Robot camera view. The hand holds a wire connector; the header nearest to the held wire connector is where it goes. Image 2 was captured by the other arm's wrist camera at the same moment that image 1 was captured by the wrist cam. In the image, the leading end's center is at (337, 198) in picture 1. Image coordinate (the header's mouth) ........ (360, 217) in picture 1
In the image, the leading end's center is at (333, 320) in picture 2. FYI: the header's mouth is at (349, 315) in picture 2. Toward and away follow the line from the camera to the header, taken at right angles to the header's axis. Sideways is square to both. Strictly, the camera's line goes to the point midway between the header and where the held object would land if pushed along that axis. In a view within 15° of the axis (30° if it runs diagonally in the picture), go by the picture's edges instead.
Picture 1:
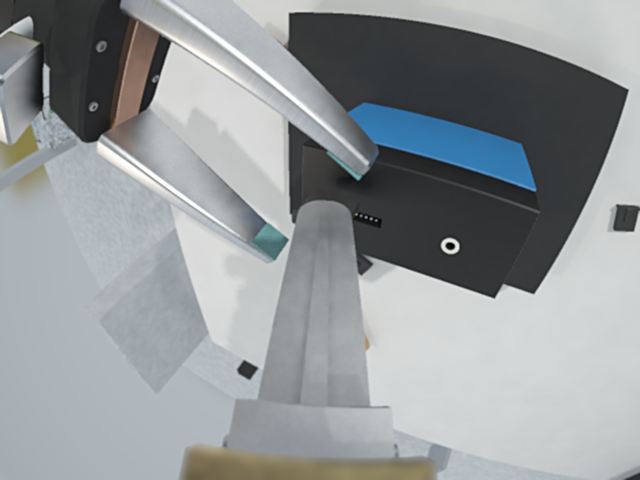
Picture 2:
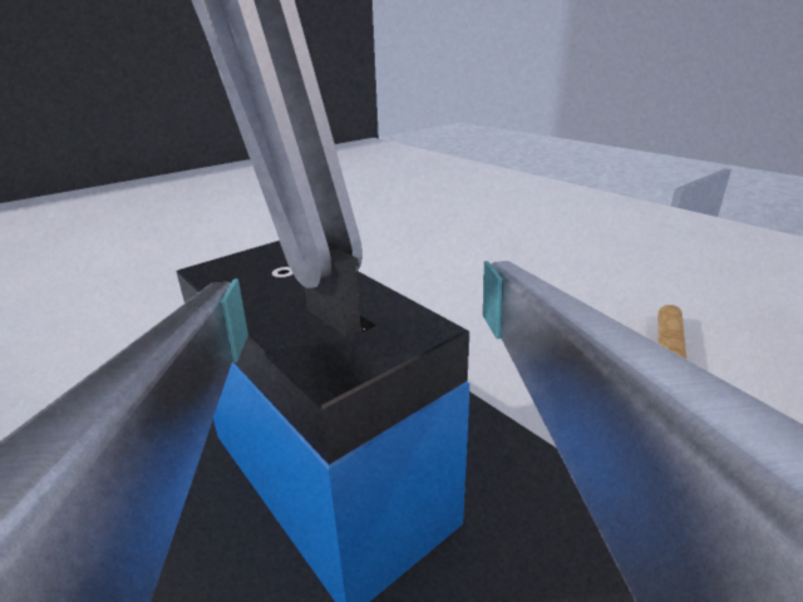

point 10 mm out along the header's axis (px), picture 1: (352, 228)
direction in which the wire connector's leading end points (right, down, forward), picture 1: [0.42, -0.57, 0.71]
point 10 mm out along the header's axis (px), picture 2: (347, 287)
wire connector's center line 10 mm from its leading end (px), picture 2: (329, 288)
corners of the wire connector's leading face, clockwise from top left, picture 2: (307, 310), (321, 304), (361, 330), (346, 337)
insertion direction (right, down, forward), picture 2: [0.03, 0.88, 0.47]
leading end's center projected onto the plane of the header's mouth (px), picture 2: (335, 341)
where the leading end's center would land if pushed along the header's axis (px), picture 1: (344, 191)
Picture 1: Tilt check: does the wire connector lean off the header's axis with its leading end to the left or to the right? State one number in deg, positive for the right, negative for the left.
-1.2
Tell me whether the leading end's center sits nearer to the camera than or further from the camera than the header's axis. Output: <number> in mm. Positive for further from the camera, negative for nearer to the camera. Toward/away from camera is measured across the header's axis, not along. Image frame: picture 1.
-6
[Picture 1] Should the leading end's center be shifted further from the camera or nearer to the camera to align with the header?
further
